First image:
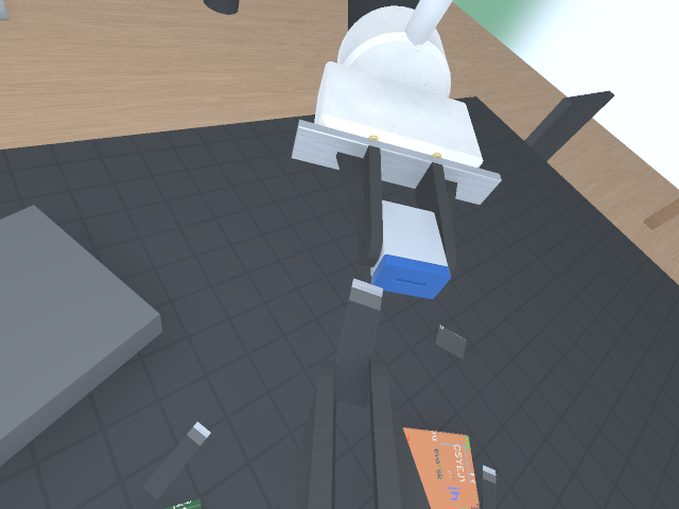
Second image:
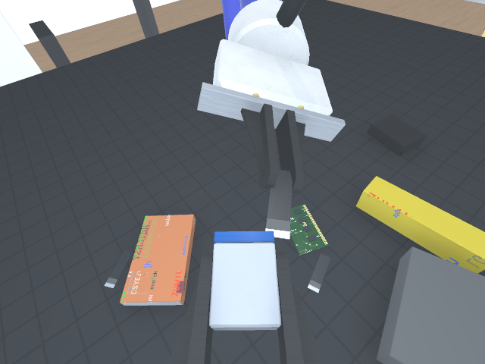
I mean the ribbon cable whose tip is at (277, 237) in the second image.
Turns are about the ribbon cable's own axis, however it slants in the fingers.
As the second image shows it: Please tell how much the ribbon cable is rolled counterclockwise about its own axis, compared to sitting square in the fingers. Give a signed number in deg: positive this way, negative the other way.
19
